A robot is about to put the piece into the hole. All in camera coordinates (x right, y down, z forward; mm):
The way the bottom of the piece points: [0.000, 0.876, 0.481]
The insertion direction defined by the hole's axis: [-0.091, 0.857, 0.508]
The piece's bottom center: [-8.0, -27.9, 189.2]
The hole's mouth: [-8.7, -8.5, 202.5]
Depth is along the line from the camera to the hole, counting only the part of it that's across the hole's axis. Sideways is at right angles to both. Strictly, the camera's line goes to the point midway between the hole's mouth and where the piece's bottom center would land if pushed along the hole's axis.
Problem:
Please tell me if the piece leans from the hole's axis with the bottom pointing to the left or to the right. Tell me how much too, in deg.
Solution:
Right, 5 degrees

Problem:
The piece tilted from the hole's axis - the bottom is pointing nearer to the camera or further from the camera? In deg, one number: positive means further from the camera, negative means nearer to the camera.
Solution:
-2

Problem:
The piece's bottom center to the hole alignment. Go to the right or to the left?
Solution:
Right

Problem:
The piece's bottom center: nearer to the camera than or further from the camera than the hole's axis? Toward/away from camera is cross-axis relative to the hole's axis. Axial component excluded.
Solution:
Nearer
